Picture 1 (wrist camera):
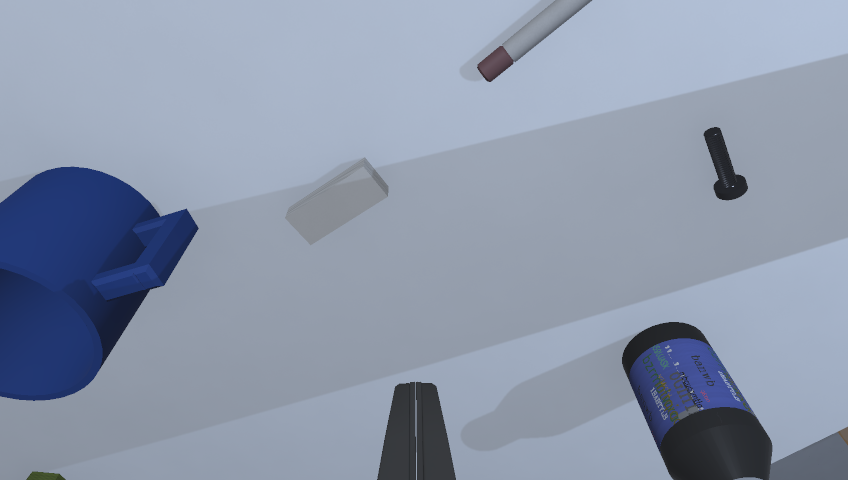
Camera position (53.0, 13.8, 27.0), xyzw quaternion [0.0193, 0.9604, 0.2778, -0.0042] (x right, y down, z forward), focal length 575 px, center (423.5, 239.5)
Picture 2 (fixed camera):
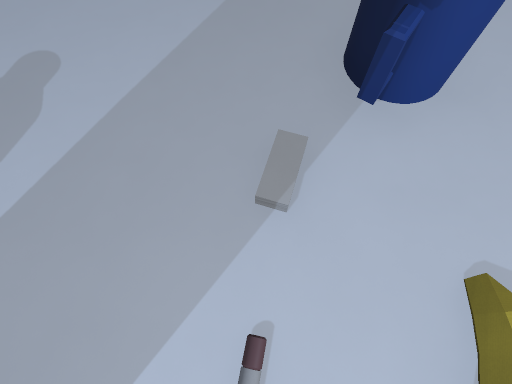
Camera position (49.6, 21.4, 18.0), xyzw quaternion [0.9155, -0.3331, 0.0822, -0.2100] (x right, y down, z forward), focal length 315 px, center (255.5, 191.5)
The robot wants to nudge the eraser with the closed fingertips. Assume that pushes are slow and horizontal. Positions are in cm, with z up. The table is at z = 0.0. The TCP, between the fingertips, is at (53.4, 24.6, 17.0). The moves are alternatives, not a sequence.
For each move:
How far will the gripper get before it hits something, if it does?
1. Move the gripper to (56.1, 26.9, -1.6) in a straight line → About 16.2 cm
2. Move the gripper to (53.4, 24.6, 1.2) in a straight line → All the way
